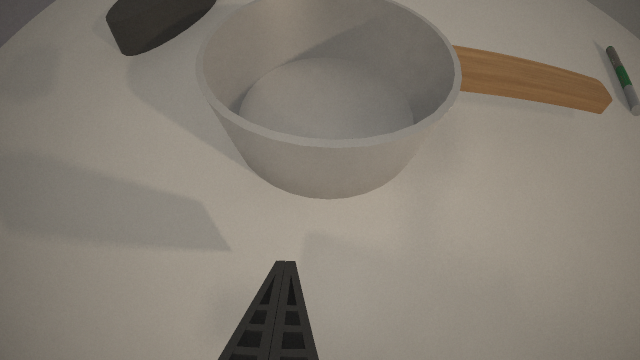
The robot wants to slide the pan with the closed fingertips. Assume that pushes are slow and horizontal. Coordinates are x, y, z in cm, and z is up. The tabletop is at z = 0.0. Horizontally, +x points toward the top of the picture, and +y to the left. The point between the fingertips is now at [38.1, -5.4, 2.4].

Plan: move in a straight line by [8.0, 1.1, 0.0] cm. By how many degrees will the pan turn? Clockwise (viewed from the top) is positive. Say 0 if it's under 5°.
23

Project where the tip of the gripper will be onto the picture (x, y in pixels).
[274, 111]

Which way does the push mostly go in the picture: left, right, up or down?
up

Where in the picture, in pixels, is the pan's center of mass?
[347, 90]

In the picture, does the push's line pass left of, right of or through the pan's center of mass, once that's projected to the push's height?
Left of it

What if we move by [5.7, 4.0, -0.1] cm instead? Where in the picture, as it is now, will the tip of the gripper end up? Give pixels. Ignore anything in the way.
[208, 151]
